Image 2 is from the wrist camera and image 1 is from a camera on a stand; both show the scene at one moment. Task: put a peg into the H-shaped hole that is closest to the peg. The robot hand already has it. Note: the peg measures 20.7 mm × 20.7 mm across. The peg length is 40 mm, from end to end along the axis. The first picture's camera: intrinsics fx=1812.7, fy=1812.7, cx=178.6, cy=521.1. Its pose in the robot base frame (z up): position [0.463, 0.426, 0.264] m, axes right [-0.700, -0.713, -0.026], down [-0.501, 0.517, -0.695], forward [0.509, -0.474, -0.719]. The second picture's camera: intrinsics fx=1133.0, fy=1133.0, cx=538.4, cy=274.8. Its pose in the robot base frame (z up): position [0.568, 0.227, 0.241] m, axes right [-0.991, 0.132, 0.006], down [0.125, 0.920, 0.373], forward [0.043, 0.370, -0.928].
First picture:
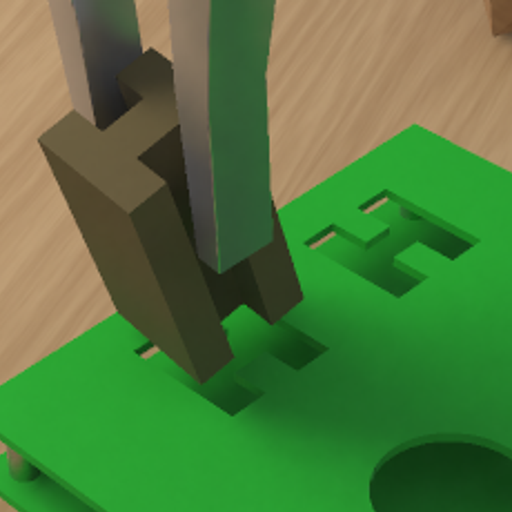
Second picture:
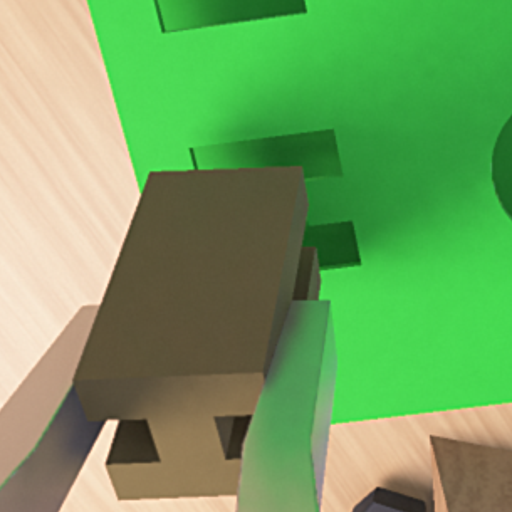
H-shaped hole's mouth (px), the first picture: [231, 350]
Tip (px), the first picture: [209, 305]
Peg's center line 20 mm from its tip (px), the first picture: [177, 222]
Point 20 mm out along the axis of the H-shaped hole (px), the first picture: [230, 245]
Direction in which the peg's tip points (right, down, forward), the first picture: [0.25, 0.50, 0.83]
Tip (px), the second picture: [239, 228]
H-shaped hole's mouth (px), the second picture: [277, 207]
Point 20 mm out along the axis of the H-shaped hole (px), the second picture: [245, 256]
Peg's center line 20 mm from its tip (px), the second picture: [215, 323]
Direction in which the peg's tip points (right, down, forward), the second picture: [-0.05, -0.64, 0.76]
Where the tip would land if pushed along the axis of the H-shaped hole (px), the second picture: [249, 213]
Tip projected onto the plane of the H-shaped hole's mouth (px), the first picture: [210, 338]
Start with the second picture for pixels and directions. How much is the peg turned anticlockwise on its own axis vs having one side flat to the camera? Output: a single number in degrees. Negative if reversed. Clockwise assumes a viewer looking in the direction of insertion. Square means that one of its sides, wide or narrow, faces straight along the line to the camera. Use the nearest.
20
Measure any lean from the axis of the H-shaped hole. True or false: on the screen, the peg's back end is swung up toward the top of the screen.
False
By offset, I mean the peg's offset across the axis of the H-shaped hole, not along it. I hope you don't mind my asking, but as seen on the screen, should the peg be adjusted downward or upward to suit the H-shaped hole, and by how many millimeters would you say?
Upward, 0.9 mm
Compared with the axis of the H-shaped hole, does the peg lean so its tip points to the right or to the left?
Left
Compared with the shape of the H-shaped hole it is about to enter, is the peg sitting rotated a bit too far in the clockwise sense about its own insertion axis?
Yes
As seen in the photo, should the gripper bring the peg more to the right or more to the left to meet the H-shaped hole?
It should bring it more to the right.
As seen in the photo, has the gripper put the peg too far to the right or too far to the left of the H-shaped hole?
It has put it too far to the left.
